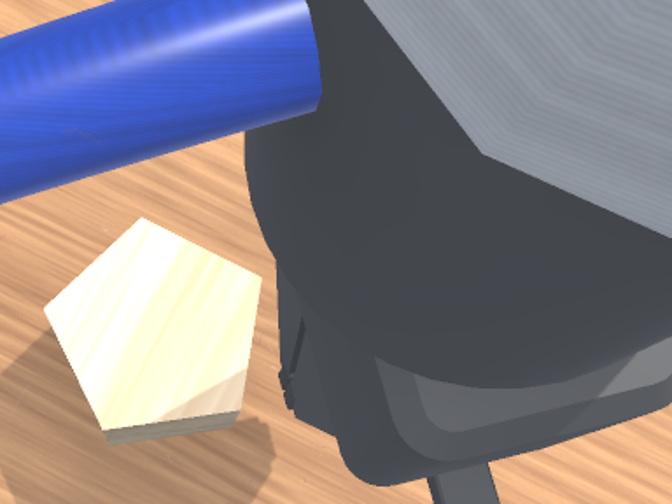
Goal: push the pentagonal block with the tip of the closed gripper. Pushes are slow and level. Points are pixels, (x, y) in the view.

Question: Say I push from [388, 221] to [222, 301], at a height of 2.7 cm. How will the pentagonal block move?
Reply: It slides along with almost no turn.
